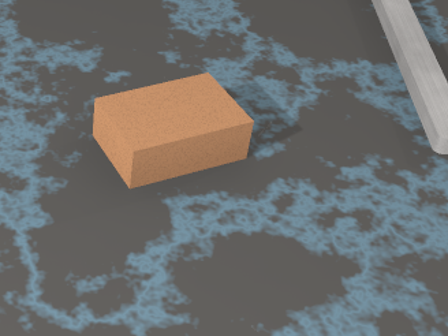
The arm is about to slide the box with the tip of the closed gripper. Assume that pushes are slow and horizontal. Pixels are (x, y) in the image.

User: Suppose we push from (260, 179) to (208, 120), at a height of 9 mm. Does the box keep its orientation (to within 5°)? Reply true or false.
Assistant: false
